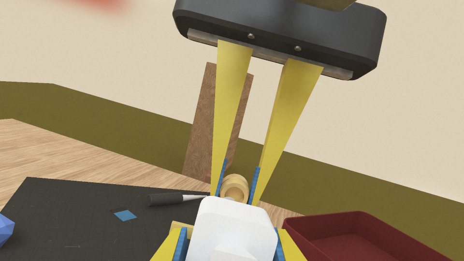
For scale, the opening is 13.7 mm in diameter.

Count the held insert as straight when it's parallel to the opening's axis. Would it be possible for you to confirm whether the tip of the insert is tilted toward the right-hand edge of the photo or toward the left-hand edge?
It is tilted toward the left-hand edge.
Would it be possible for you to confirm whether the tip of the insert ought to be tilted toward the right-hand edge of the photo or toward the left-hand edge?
It ought to be tilted toward the right-hand edge.
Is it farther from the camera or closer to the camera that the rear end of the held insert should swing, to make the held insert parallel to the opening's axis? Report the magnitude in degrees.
farther, 1 degree
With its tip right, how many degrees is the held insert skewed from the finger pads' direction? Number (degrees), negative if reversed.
-1
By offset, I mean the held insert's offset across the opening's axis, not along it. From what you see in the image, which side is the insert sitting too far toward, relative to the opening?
The left
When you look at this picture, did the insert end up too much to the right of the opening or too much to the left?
left
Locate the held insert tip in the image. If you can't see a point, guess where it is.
(227, 206)
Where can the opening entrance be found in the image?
(234, 196)
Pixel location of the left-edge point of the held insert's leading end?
(218, 206)
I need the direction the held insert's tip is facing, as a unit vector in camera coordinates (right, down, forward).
[-0.03, -0.04, 1.00]
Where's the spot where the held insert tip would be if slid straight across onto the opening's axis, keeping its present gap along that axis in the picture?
(234, 207)
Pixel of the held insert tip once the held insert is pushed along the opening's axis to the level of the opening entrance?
(228, 196)
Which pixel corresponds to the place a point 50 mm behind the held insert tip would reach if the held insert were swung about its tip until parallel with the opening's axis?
(224, 241)
